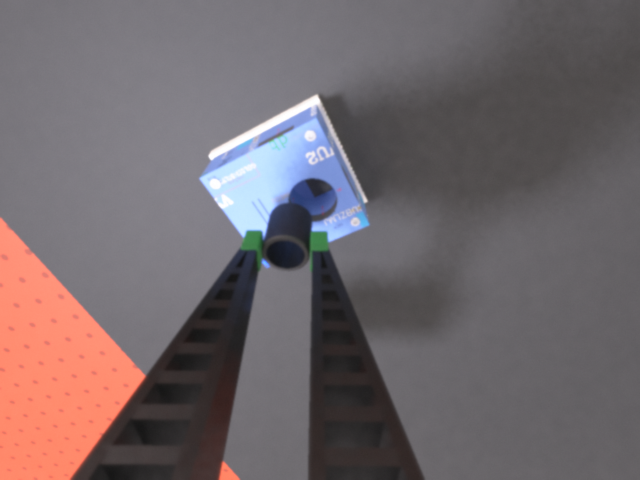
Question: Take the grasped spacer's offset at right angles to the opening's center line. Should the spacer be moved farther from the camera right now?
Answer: No
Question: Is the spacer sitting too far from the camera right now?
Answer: Yes
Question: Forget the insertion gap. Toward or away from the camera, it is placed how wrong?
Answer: Too far away from the camera
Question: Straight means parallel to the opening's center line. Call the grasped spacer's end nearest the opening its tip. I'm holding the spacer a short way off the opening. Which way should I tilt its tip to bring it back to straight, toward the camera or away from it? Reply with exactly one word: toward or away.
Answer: away
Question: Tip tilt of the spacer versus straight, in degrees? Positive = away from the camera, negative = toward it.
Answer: -7°
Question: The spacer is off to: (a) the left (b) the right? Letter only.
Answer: a
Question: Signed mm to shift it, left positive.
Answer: -9.7 mm
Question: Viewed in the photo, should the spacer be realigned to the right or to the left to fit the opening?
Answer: Right
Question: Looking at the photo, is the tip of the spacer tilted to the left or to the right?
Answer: To the right.
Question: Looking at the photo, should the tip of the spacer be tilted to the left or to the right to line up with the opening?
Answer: To the left.
